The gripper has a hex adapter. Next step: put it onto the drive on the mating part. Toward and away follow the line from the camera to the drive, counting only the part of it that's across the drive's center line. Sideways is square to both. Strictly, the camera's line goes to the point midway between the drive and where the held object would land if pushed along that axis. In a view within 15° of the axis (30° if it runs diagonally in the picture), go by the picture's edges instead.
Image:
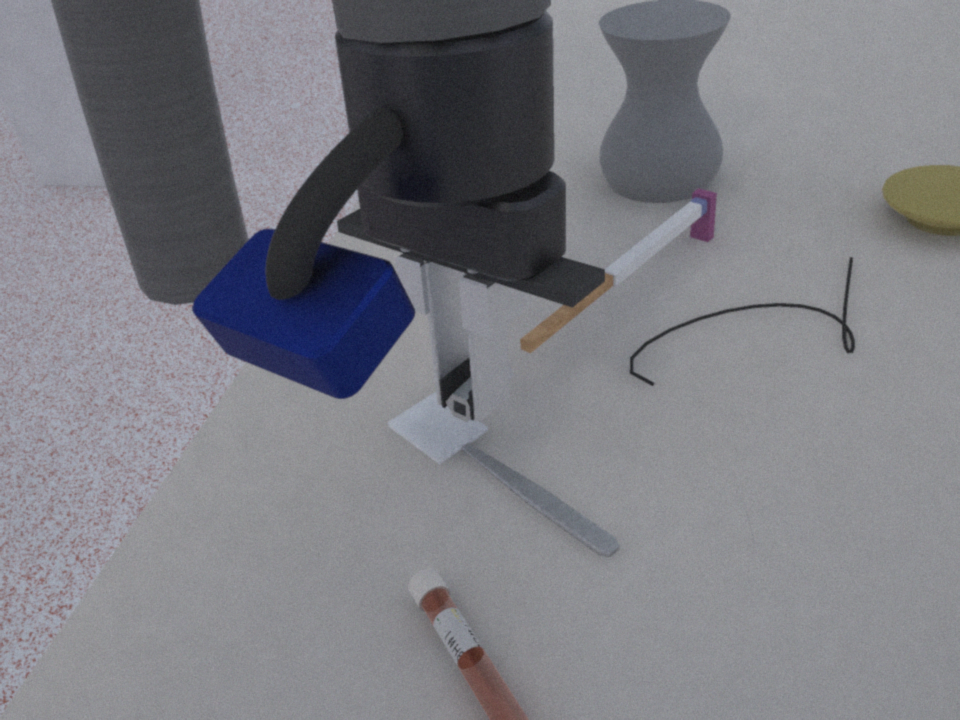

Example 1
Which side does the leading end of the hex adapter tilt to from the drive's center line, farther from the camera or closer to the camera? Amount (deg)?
7.1° farther
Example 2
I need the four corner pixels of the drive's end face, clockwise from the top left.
(519, 338), (530, 343), (531, 353), (520, 349)
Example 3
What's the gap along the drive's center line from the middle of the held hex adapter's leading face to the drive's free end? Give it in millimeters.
22 mm
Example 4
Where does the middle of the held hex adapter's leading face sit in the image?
(501, 369)
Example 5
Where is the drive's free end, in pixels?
(525, 346)
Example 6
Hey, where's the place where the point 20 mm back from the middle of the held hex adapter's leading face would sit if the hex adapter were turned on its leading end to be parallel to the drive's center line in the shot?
(472, 392)
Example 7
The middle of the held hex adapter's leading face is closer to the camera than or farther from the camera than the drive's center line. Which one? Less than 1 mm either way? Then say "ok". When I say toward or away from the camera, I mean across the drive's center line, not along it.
closer
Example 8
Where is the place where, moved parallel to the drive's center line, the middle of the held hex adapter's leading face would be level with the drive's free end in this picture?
(531, 344)
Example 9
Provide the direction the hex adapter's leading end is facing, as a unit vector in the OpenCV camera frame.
[0.56, -0.51, 0.65]
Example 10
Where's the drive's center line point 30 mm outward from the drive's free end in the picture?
(484, 378)
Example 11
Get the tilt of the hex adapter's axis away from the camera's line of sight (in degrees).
48.6
